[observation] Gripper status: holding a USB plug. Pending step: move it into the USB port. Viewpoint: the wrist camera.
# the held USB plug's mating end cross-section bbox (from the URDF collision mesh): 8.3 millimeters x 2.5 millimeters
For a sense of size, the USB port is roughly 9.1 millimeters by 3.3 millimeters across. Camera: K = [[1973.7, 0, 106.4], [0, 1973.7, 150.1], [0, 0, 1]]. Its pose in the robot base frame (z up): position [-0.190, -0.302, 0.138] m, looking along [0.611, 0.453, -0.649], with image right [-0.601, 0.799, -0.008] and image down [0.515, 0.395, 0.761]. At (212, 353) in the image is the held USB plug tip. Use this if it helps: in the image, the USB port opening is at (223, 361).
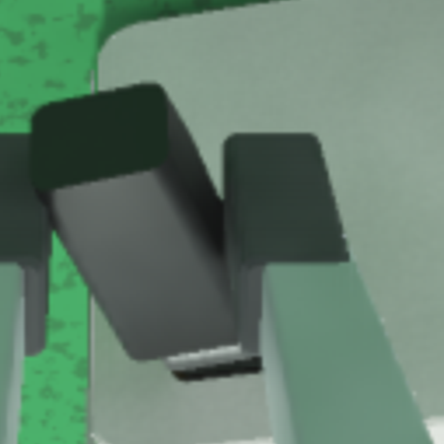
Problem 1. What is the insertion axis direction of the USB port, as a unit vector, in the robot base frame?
[0.64, 0.77, 0.00]
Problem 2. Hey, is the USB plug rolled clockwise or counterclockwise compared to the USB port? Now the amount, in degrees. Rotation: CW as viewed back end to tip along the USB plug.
Counterclockwise, 0.7°
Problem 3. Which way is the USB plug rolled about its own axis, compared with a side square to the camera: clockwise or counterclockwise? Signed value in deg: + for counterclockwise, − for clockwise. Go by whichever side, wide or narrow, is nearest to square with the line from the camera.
-20.6
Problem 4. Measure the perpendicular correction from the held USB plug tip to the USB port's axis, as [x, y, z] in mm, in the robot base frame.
[-0.5, 0.4, -0.1]
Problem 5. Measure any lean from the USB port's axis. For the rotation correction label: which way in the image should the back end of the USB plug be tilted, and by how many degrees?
Right, 4.7°
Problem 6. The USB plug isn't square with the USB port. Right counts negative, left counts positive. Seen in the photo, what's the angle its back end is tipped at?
4.7°
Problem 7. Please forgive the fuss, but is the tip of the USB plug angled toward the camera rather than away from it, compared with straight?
No
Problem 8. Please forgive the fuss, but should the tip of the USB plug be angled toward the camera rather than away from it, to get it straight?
Yes
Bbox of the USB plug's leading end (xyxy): [164, 334, 260, 372]
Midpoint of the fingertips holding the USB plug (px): (137, 175)
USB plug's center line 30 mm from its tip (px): (106, 150)
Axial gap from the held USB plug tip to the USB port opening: 1 mm
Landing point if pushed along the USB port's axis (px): (215, 363)
